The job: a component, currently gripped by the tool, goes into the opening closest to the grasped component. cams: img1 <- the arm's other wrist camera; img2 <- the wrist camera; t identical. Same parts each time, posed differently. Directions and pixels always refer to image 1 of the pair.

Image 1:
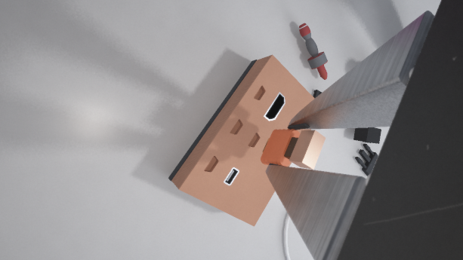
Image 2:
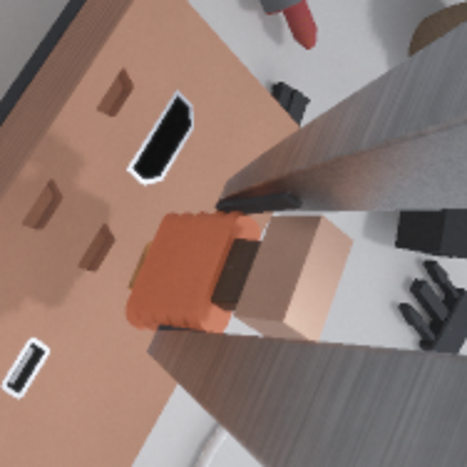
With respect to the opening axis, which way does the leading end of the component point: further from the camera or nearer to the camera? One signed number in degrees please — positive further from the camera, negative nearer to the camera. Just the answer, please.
-2

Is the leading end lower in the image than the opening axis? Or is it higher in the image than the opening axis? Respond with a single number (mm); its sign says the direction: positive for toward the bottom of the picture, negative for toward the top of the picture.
2

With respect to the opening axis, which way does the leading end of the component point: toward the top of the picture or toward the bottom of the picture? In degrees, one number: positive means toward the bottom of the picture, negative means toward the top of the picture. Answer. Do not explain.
5

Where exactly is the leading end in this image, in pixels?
(267, 146)

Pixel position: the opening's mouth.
(254, 140)

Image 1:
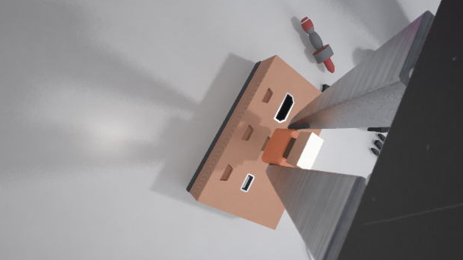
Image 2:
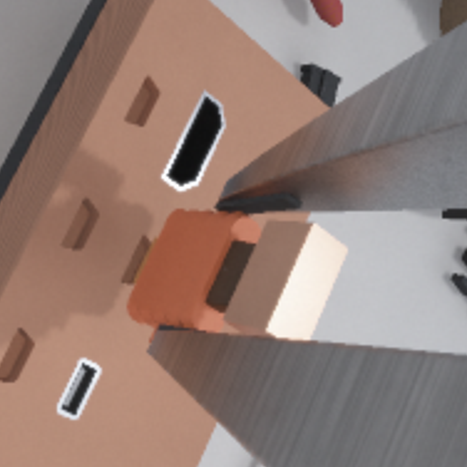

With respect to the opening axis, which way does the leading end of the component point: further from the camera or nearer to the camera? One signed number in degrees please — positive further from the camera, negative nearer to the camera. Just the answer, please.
0

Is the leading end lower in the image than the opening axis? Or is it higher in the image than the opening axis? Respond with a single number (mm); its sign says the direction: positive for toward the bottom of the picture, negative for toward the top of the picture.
0

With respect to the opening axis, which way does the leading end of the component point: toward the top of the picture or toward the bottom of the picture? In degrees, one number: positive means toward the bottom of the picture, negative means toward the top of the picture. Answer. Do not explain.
0

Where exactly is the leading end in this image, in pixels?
(269, 145)

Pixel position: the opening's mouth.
(267, 144)

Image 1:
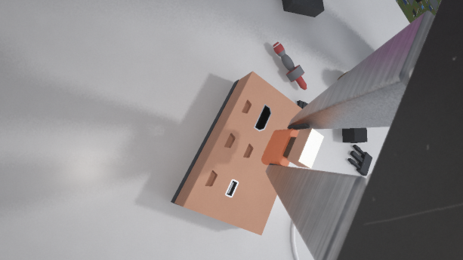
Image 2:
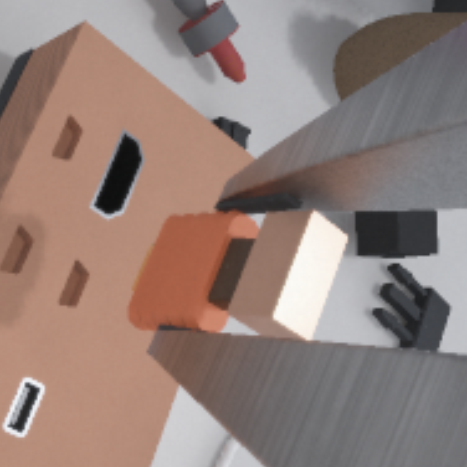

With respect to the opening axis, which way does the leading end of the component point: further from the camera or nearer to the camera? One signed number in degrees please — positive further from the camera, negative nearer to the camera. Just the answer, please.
3

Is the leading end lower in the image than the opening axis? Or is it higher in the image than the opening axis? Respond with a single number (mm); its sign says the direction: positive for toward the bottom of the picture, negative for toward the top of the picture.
-1

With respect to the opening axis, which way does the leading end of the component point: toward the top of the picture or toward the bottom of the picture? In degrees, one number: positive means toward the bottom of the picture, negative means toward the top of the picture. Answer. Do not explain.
-4

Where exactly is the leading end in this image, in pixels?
(269, 147)

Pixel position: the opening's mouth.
(248, 151)

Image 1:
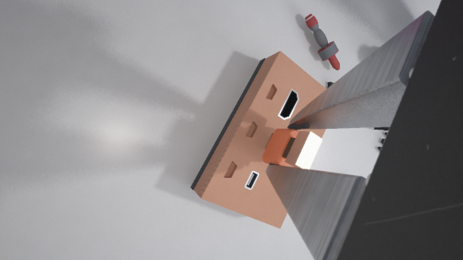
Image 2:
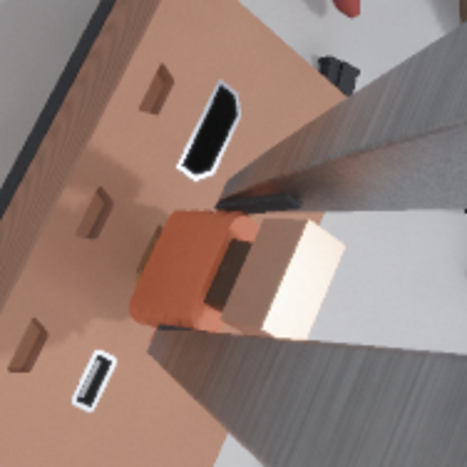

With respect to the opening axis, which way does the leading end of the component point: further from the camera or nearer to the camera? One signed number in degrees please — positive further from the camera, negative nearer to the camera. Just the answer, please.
0

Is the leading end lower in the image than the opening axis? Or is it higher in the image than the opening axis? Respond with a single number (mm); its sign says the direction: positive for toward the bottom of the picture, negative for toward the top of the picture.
3

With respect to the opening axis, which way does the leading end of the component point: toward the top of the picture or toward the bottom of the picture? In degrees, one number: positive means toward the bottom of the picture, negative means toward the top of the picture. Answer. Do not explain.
0

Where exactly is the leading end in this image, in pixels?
(270, 145)

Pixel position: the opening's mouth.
(271, 141)

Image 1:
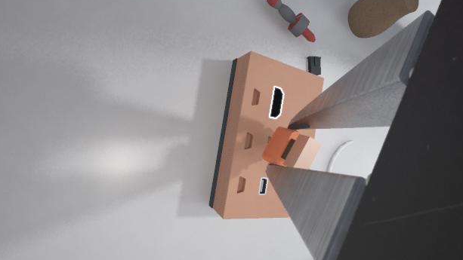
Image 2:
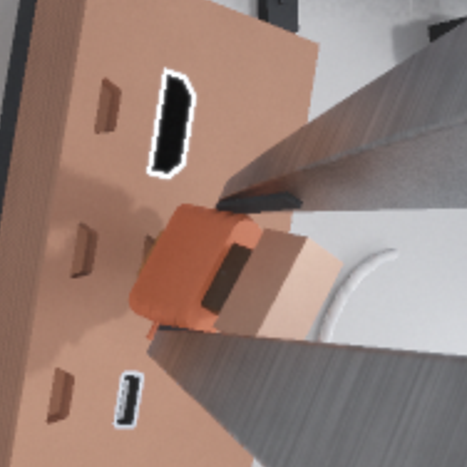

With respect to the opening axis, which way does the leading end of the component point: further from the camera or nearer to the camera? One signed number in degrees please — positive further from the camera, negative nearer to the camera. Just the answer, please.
3

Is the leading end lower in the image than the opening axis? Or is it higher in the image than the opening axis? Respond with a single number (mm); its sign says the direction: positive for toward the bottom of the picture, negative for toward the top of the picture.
-2

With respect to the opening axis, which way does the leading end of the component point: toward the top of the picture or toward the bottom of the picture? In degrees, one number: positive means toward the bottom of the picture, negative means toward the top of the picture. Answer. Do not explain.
-5

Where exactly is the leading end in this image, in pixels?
(271, 142)

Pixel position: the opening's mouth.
(270, 144)
